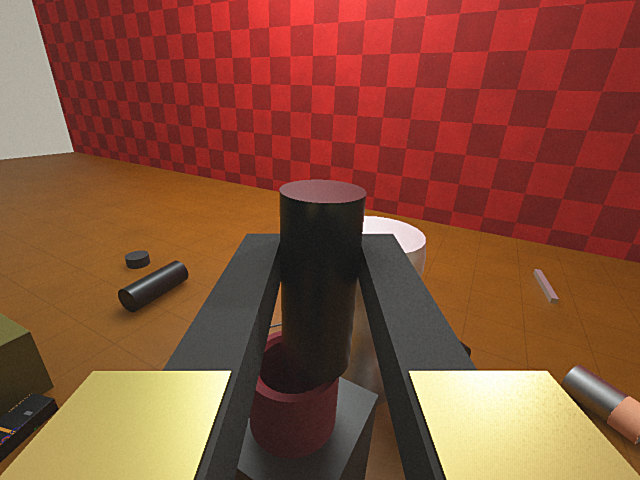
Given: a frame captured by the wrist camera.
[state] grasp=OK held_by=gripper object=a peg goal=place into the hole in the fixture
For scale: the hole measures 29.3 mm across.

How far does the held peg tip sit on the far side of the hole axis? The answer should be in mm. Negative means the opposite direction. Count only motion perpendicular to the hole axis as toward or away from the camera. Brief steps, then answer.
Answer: Tip at [315, 355], hole at [293, 360]
Gap along the axis ≈ 2.8 mm
Pushed straight in, it lands at [315, 360]
Its miss has a component of 0.3 px to the far side
Scale that way ≈ 1.82 px/mm
Offset = 0.3 / 1.82 = 0.2 mm
So: 0.2
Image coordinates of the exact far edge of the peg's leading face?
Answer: [315, 332]
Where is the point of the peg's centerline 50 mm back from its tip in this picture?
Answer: [320, 247]
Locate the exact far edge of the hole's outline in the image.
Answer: [294, 336]
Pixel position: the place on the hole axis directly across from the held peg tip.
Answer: [293, 355]
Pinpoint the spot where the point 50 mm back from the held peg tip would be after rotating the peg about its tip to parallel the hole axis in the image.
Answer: [320, 247]
